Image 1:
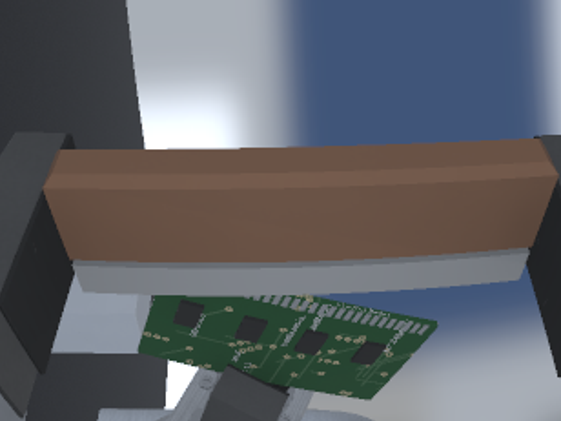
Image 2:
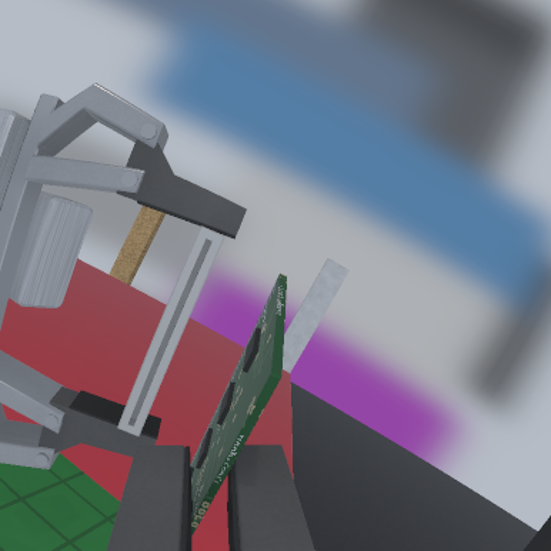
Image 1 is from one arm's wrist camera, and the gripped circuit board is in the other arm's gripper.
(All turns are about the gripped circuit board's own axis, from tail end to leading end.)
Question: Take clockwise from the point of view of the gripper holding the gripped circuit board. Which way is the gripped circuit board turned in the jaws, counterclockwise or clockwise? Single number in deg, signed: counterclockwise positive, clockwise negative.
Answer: -19
